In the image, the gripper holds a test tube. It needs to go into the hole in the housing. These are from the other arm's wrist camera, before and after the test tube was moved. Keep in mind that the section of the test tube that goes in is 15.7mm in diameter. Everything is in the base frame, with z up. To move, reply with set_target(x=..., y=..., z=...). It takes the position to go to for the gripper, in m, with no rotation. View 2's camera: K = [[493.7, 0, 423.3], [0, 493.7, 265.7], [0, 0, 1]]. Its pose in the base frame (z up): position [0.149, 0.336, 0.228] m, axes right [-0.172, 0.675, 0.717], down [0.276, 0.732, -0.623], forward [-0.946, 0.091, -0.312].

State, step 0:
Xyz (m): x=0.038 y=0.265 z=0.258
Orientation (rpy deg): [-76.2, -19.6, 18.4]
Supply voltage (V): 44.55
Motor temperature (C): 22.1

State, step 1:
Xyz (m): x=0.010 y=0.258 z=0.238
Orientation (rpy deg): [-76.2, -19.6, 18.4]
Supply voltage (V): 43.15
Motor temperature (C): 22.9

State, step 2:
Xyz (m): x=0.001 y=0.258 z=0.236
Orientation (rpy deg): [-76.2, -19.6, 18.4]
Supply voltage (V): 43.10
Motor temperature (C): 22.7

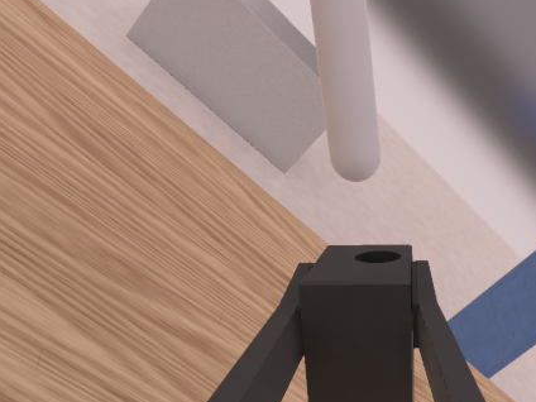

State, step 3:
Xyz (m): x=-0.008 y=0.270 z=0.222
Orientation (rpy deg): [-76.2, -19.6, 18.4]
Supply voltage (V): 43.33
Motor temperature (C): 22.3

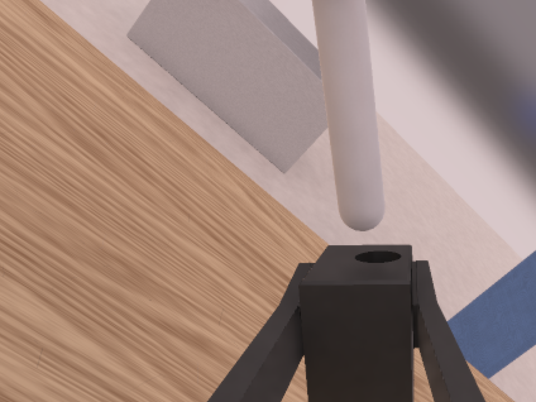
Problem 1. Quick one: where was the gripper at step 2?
x=0.001 y=0.258 z=0.236
